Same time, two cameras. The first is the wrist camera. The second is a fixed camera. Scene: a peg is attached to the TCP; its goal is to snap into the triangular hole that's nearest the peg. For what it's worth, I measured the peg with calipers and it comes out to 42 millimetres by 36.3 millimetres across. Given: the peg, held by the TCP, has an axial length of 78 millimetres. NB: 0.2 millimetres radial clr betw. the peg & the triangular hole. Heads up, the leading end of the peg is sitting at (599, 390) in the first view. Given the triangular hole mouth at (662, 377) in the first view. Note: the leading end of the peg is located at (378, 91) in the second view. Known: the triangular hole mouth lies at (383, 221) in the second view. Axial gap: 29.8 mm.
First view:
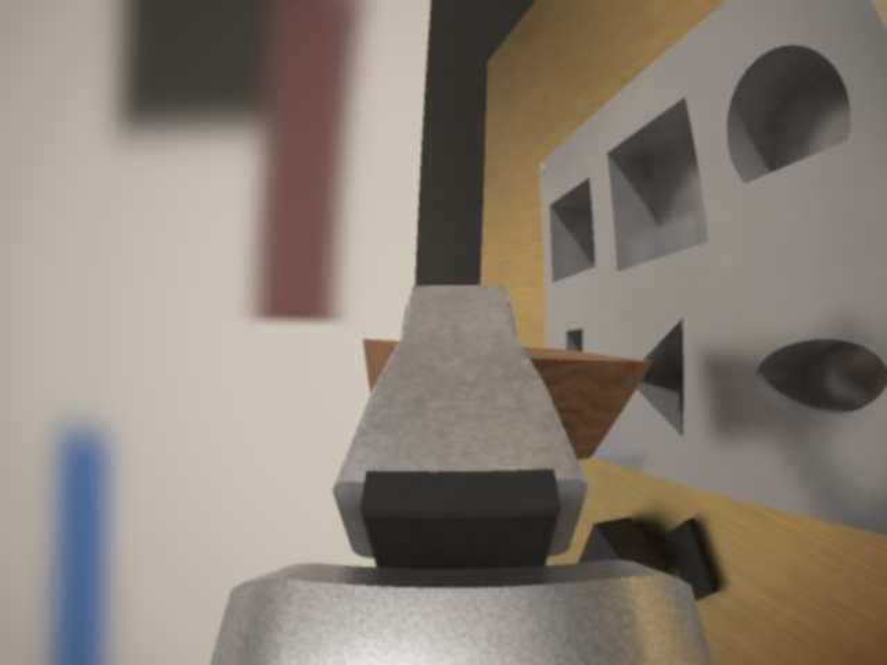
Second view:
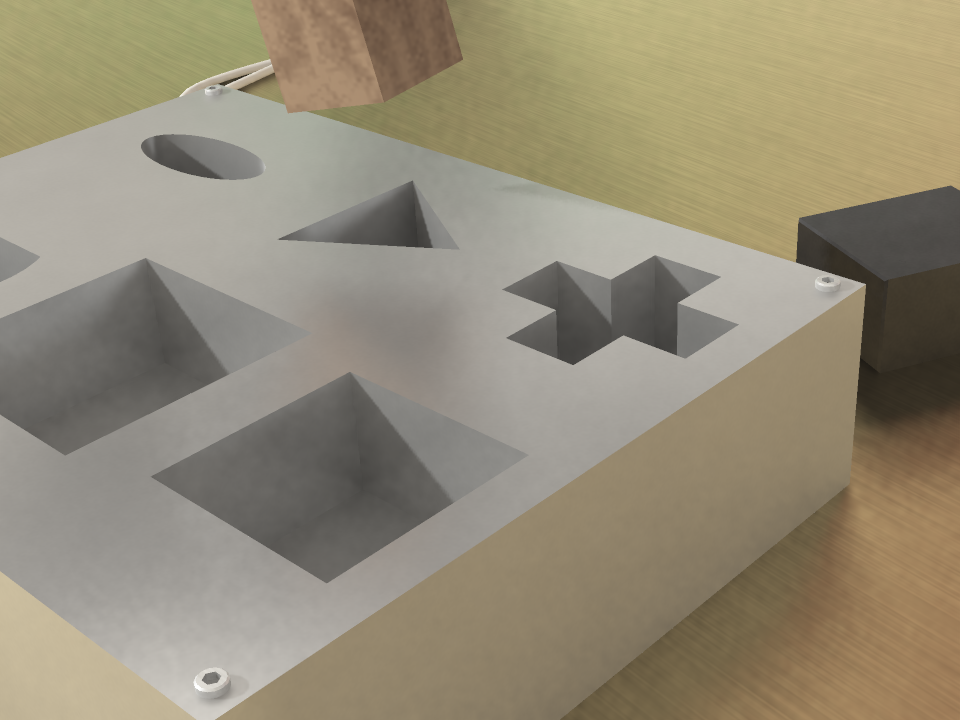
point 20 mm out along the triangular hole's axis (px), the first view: (620, 379)
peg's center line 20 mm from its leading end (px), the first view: (558, 391)
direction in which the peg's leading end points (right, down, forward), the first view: [0.85, 0.06, 0.53]
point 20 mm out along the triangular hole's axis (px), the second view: (375, 139)
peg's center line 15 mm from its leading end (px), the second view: (357, 24)
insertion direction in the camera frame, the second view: [0.05, 0.87, 0.49]
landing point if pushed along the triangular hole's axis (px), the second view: (389, 215)
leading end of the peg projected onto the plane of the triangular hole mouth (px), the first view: (664, 387)
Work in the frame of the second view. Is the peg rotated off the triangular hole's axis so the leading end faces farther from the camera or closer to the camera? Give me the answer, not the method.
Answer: closer
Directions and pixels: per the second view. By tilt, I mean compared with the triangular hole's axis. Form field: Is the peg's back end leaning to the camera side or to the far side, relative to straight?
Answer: The back end leans 13° to the far side.
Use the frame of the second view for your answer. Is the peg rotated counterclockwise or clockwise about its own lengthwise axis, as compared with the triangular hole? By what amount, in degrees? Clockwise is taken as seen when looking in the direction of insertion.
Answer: clockwise, 37°
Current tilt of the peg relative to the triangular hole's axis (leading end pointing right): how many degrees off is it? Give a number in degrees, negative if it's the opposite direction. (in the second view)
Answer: 12
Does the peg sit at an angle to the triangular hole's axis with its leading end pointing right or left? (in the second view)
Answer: right
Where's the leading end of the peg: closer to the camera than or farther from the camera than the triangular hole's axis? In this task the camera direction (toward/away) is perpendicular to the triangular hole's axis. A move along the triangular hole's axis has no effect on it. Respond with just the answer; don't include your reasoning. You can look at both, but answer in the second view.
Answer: farther
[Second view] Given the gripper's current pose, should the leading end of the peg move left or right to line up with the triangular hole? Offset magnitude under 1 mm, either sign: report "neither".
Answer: left
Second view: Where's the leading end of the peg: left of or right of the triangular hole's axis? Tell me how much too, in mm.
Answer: right, 1.6 mm
